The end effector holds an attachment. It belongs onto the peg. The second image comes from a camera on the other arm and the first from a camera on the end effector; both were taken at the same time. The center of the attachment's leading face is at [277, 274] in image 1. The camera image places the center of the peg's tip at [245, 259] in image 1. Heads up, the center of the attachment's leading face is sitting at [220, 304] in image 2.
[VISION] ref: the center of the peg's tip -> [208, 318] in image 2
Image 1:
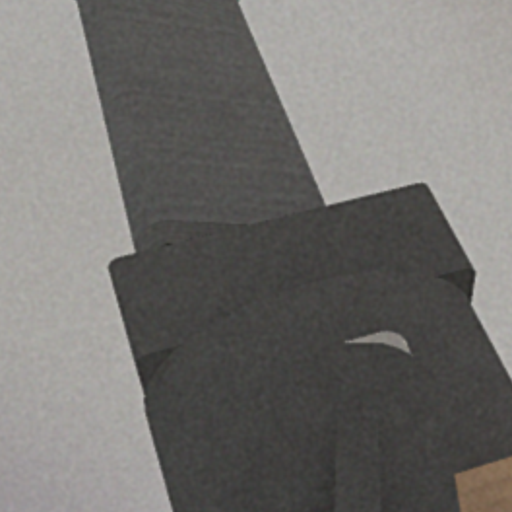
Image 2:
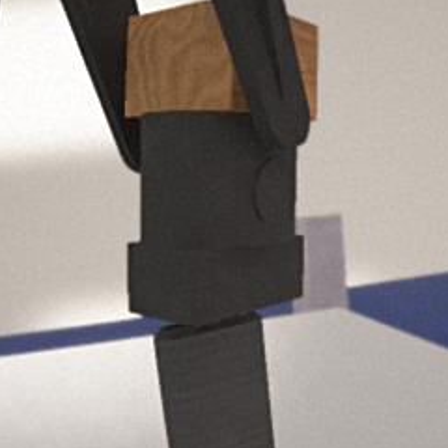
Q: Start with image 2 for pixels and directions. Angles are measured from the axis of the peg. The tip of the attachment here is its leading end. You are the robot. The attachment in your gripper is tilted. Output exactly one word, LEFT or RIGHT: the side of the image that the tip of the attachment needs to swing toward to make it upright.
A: RIGHT
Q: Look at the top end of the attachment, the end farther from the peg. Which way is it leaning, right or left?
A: Right
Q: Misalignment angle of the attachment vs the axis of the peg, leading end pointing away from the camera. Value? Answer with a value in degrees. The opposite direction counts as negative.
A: 1
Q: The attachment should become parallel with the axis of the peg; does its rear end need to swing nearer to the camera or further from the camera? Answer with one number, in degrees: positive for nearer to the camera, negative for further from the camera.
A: -1
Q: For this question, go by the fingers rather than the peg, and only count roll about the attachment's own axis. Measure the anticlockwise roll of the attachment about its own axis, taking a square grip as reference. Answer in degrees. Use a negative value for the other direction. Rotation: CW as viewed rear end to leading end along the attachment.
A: 2
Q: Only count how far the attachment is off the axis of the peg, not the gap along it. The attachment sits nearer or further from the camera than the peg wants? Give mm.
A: Further, 1.5 mm.
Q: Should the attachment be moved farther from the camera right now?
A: No
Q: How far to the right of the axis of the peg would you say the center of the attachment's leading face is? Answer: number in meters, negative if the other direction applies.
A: 0.0028
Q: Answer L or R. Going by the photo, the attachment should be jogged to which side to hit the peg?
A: L
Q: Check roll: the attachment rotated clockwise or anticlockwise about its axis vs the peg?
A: anticlockwise
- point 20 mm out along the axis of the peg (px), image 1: [289, 390]
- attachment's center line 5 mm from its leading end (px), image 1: [290, 306]
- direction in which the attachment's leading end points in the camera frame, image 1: [-0.33, -0.78, 0.53]
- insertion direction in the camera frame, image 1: [-0.29, -0.73, 0.61]
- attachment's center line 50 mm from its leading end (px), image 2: [224, 53]
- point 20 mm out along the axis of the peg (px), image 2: [198, 218]
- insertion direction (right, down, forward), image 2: [0.08, 0.99, 0.14]
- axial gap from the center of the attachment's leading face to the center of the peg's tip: 0.0023 m
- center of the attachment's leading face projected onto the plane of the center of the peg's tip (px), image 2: [221, 315]
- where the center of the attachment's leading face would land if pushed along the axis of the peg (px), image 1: [272, 260]
